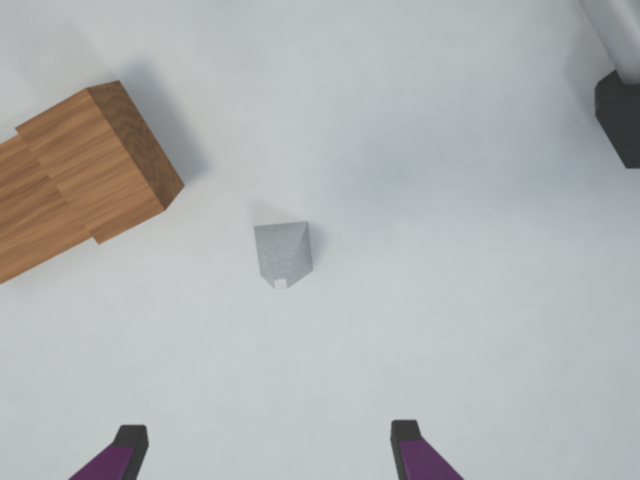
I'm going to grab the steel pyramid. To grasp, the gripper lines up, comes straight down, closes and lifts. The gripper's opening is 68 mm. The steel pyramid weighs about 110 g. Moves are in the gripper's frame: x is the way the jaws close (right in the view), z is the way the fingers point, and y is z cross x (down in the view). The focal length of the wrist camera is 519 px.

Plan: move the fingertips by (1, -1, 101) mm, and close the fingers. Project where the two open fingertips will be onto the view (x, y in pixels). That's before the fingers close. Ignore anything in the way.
(210, 277) and (357, 275)

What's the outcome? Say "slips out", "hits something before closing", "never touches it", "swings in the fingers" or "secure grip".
secure grip

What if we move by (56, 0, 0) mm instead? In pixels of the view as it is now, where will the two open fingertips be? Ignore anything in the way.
(348, 431) and (585, 426)

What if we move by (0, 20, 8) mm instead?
(163, 468) and (382, 463)

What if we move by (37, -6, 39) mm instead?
(285, 337) and (478, 334)

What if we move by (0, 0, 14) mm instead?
(161, 401) and (383, 398)

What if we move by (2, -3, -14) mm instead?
(139, 463) and (407, 457)

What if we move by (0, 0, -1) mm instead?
(147, 438) and (391, 433)
